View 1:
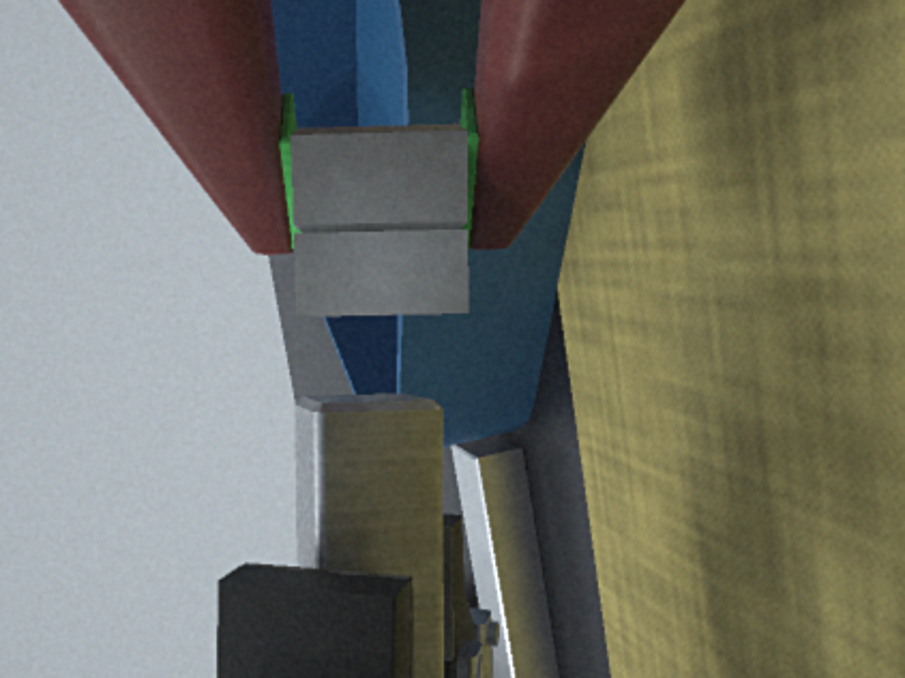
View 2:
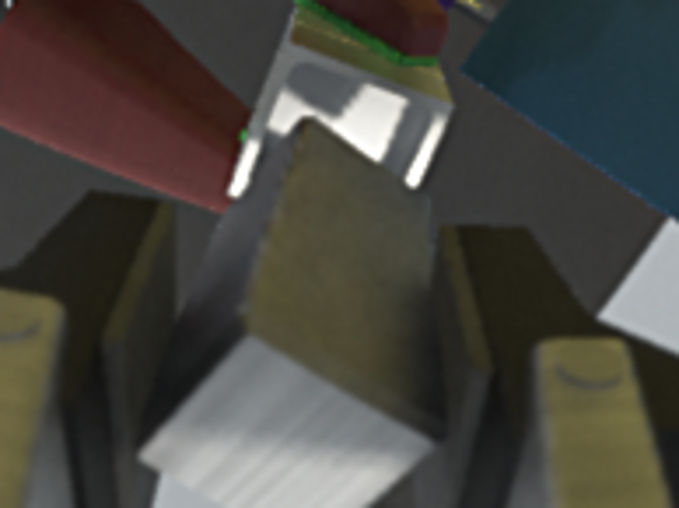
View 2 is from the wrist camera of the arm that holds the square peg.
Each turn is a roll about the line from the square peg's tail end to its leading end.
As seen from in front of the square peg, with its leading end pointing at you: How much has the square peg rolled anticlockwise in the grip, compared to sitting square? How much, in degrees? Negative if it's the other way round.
31
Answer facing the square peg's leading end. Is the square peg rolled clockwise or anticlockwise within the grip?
anticlockwise
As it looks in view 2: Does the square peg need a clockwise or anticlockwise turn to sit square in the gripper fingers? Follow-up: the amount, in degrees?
anticlockwise, 31°
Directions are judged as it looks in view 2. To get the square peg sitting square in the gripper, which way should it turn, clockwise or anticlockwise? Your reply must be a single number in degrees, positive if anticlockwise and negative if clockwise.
31
